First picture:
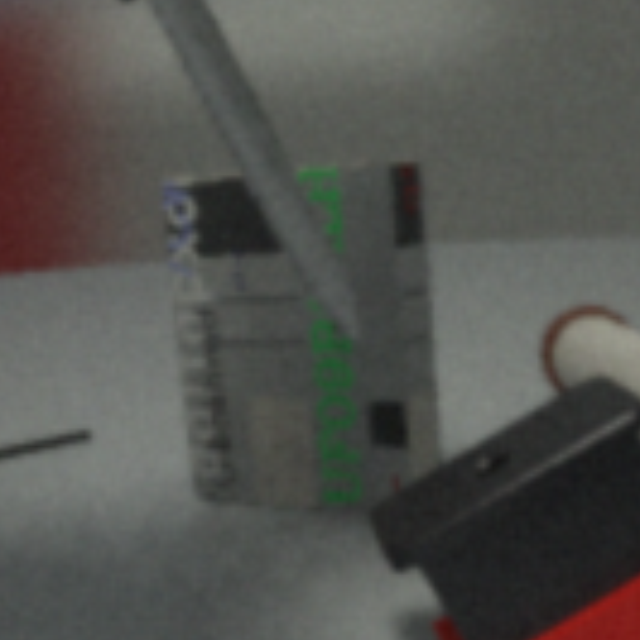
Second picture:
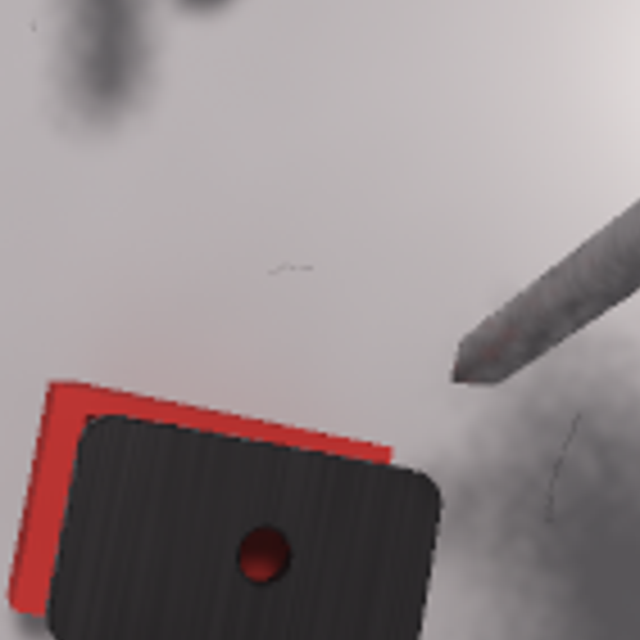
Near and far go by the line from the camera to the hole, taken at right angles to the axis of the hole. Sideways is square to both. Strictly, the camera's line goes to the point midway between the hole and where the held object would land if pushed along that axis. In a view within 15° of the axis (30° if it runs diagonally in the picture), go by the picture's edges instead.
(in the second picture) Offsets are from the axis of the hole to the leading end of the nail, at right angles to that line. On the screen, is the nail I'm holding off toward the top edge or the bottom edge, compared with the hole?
top
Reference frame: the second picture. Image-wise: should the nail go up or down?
Down
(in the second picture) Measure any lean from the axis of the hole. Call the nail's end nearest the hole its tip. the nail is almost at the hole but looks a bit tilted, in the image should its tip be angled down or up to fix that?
its tip should be angled up.
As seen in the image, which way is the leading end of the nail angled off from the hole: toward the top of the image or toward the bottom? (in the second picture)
bottom
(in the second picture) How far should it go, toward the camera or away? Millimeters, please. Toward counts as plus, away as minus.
+1.9 mm
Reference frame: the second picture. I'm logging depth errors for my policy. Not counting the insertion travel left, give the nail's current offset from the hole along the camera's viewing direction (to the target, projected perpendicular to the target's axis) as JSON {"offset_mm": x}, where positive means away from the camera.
{"offset_mm": 1.9}
